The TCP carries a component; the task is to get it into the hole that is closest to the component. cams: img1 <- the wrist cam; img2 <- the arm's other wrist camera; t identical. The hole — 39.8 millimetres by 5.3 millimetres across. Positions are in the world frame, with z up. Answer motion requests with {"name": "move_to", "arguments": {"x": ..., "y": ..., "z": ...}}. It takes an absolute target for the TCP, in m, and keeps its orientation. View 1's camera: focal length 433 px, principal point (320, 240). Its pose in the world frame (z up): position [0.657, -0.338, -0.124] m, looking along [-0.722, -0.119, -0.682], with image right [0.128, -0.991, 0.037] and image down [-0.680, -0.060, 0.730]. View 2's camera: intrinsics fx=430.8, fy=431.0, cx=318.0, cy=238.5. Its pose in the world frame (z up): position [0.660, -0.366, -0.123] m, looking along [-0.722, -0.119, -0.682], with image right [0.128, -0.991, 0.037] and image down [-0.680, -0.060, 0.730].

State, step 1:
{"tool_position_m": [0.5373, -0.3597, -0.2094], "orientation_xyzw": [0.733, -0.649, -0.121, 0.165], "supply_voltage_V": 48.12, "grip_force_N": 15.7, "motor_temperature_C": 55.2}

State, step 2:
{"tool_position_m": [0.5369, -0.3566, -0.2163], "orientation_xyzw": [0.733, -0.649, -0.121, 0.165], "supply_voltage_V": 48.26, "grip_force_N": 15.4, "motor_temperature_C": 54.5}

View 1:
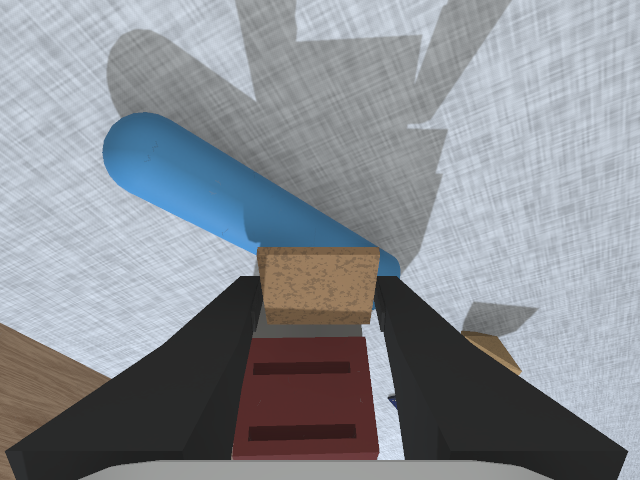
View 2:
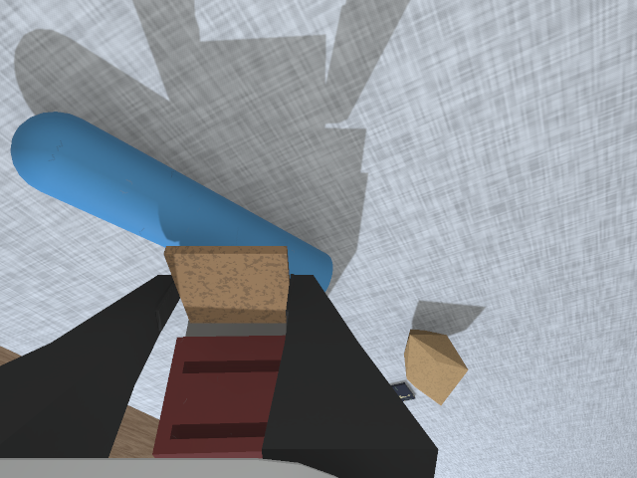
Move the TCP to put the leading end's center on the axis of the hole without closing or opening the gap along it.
{"name": "move_to", "arguments": {"x": 0.5363, "y": -0.3505, "z": -0.2115}}
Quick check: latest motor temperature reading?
54.5 C
